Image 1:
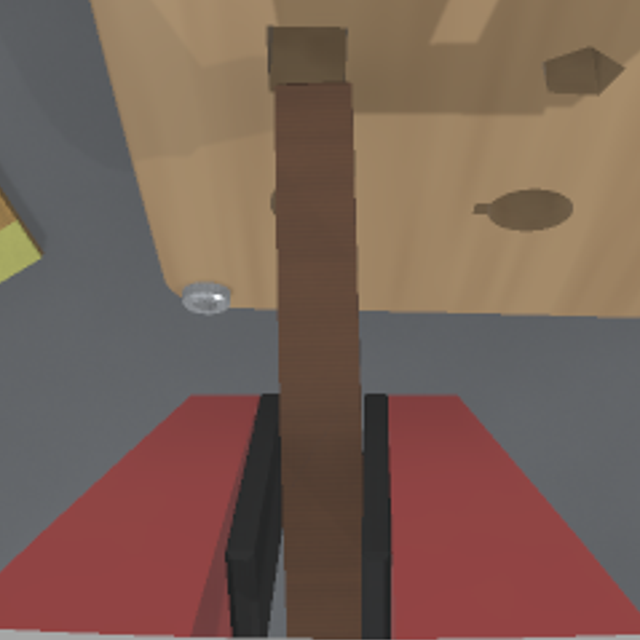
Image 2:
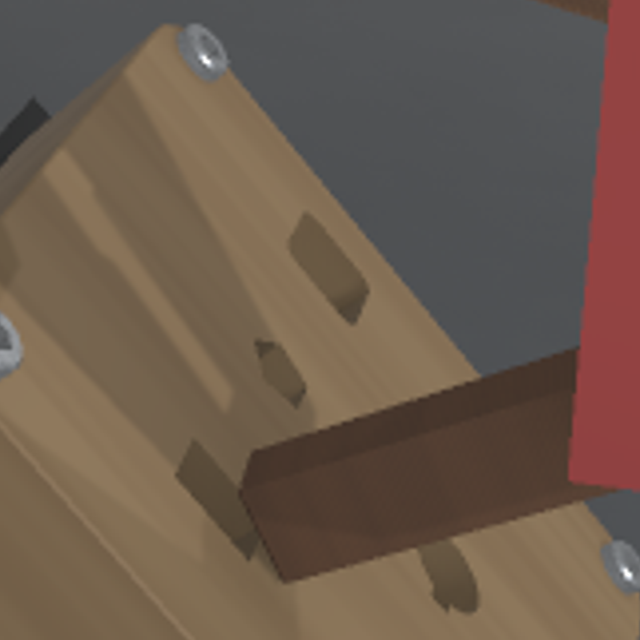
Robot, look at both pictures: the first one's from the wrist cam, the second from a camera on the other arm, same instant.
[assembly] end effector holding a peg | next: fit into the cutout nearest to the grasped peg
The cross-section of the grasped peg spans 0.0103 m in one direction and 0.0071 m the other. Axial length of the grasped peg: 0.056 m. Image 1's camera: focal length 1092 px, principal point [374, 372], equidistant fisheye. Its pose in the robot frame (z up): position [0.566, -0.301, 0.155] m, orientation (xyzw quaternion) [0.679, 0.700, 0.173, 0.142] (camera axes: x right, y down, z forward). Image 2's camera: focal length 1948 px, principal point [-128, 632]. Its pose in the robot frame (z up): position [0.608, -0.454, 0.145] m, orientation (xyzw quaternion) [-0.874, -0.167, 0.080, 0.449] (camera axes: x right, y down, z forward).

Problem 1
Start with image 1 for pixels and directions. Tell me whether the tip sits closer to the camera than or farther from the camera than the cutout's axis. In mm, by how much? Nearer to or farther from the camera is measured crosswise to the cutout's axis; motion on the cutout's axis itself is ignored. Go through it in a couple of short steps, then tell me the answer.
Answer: Image 1: tip at [315, 99], cutout at [306, 61]
Image 2: tip at [265, 518], cutout at [221, 499]
Let g be the gap along the axis, d the offset away from image 1's camera, and s the offset to the right in image 1
s ≈ 1.0 mm
In image 1 it looks 3.7 mm out along the axis: 0.8 g + 0.6 d = 3.7
In image 2 it looks 3.6 mm across the axis (down is positive): 0.96 d - 0.27 s = 3.6
Solving: g = 1.6 mm, d = 4.0 mm
Answer: 4.0 mm farther
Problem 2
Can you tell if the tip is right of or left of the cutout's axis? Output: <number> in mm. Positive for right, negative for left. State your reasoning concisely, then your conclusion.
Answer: Tip at [315, 99], cutout at [306, 61]
Gap along the axis ≈ 1.6 mm
Pushed straight in, it lands at [316, 86]
Its miss has a component of 10.1 px right
Scale that way ≈ 10.5 px/mm
Offset = 10.1 / 10.5 = 1.0 mm
Answer: 1.0
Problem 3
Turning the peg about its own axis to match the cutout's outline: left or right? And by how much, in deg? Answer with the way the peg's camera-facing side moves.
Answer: 3° right
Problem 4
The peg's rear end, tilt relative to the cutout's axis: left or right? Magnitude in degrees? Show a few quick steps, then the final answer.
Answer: Tip at [315, 99]
30 mm back along its center line: [322, 412]
If it were straight, that would be at [307, 394]
The difference has a component of 16.9 px right
At about 11.35 px/mm, that's 16.9 / 11.35 = 1.5 mm
Its rear end leans asin(1.5 / 30) = 3° that way, so its tip points left
Answer: 3° right
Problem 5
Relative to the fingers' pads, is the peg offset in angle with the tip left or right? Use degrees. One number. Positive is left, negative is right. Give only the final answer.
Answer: 2
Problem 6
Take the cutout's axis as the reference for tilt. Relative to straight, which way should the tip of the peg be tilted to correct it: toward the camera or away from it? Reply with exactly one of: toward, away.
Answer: away
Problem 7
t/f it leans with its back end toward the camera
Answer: false
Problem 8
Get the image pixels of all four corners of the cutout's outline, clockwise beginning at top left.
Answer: [266, 26], [347, 27], [344, 94], [269, 92]
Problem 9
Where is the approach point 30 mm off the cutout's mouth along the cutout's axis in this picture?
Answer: [296, 359]
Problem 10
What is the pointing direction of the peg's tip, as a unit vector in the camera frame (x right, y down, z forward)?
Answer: [-0.03, -1.00, 0.08]
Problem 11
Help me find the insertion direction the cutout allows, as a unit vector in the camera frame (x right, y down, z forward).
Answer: [0.00, -0.94, 0.35]
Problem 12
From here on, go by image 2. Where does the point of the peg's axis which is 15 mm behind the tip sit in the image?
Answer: [425, 470]
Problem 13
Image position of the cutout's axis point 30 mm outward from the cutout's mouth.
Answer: [504, 320]
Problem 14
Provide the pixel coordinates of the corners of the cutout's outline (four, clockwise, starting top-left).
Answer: [193, 436], [266, 521], [249, 562], [174, 475]
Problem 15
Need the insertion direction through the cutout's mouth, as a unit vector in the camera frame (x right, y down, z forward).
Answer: [-0.65, 0.44, 0.62]
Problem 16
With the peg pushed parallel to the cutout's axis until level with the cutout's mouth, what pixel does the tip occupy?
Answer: [251, 526]
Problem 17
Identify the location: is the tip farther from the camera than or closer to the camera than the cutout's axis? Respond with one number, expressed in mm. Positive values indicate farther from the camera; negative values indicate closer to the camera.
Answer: 2.1
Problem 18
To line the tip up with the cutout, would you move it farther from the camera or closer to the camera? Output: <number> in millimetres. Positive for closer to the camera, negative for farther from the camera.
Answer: 2.1
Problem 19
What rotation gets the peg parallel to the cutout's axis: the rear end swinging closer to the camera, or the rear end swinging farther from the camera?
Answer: Closer
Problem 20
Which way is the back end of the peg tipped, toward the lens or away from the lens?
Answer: Away from the lens
